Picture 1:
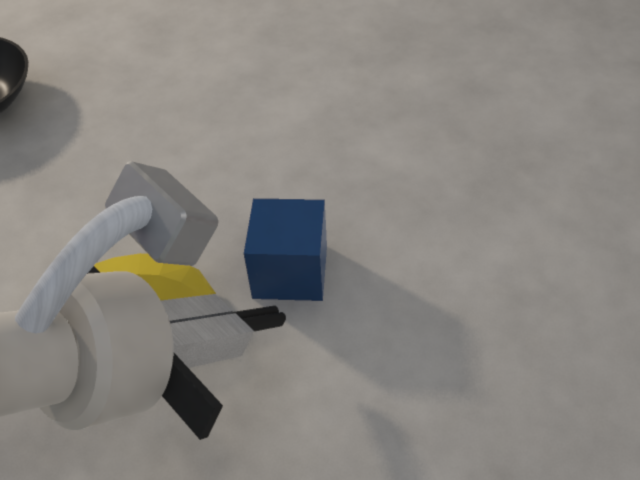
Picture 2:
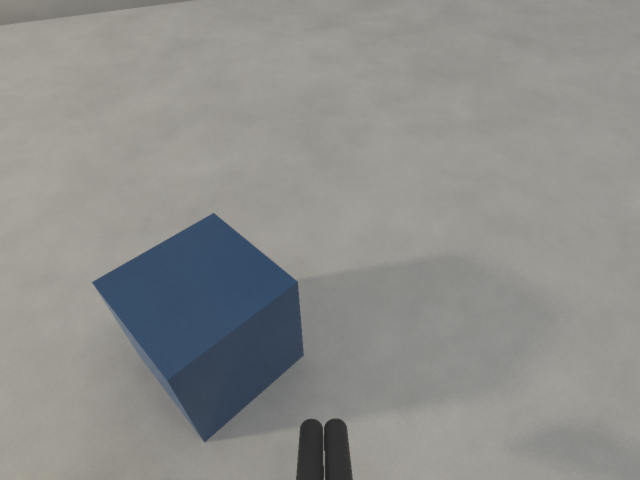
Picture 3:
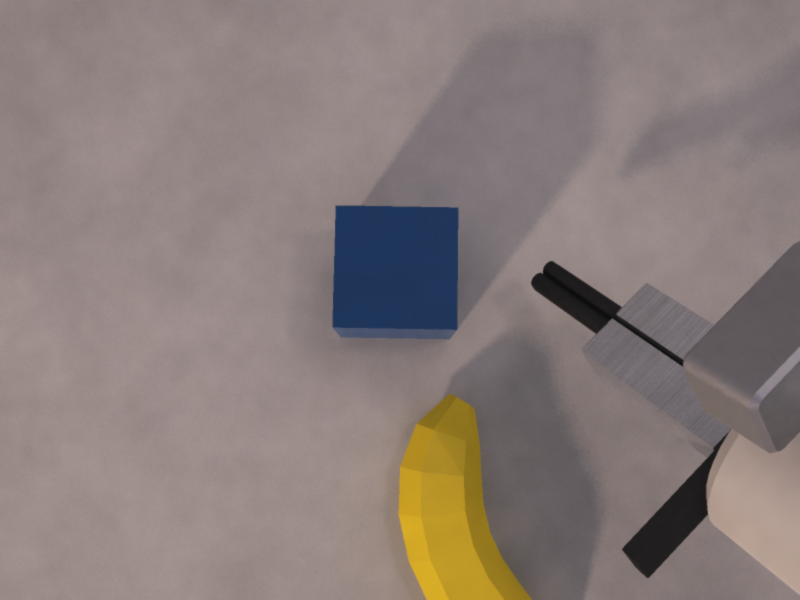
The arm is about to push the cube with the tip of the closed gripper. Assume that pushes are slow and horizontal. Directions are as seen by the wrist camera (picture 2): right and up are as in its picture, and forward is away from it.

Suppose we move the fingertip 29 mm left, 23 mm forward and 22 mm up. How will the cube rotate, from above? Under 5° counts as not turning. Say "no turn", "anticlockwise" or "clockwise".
no turn
